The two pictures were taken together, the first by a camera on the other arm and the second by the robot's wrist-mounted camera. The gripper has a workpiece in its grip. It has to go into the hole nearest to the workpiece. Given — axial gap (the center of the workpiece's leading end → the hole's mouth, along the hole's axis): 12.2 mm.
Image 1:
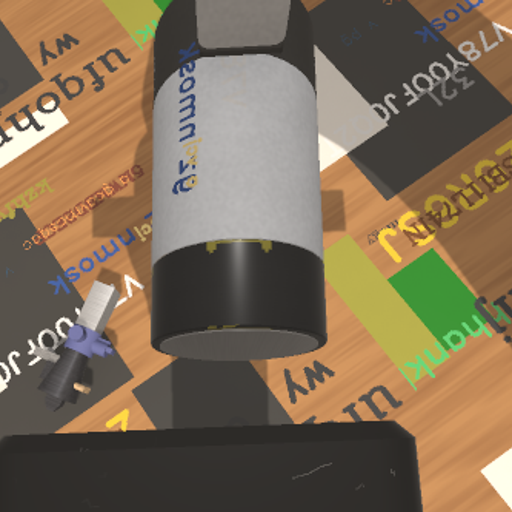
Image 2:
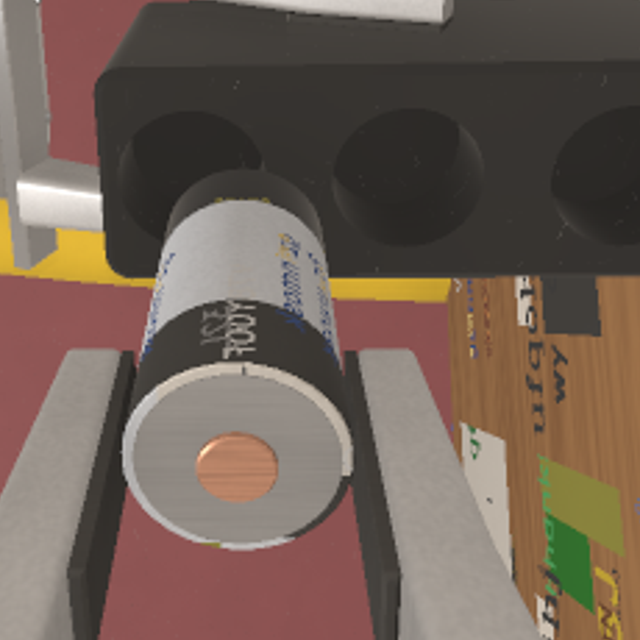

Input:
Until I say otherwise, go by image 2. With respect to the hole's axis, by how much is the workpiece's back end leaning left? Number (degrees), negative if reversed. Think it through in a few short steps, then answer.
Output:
Leading end at (244, 238)
50 mm back along its center line: (237, 462)
If it were straight, that would be at (239, 451)
The difference has a component of 1.3 px left
At about 9.03 px/mm, that's 1.3 / 9.03 = 0.1 mm
Its back end leans asin(0.1 / 50) = 0° that way
=> 0
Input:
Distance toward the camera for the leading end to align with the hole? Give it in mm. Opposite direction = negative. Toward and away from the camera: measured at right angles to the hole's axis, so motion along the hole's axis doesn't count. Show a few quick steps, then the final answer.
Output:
Image 2: leading end at (244, 238), hole at (191, 181)
Image 1: leading end at (238, 348), hole at (204, 430)
Let g be the gap along the axis, d the offset away from image 2's camera, and s the offset to the right in image 2
s ≈ 9.9 mm
In image 2 it looks 7.9 mm out along the axis: 0.41 g + 0.91 d - 0.07 s = 7.9
In image 1 it looks 12.0 mm out along the axis: 1.0 g - 0.02 s = 12.0
Solving: g = 12.2 mm, d = 3.9 mm
=> 3.9
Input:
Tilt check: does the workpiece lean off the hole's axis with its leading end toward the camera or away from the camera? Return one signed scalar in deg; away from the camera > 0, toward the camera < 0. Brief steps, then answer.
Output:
If it were straight, the workpiece would be seen about 28° from end-on
It's seen about 29° from end-on
Its back end leans 29 - 28 = 1° away from the camera, so its leading end points toward the camera
=> -1
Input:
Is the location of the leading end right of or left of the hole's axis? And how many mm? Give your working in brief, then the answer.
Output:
Leading end at (244, 238), hole at (191, 181)
Gap along the axis ≈ 12.2 mm
Pushed straight in, it lands at (244, 206)
Its miss has a component of 54.9 px right
Scale that way ≈ 5.52 px/mm
Offset = 54.9 / 5.52 = 9.9 mm
=> Right, 9.9 mm
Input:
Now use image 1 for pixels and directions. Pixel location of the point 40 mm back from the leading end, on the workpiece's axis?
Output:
(234, 104)
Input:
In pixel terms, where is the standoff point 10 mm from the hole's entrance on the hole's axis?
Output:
(201, 352)
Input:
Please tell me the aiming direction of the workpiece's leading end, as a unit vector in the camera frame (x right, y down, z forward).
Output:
[0.01, 0.99, -0.14]
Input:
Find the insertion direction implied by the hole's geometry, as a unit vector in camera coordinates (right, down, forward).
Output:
[0.04, 0.99, -0.15]
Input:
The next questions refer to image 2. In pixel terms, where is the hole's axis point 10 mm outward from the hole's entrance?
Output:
(187, 205)
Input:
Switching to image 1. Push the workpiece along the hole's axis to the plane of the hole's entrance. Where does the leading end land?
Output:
(242, 430)
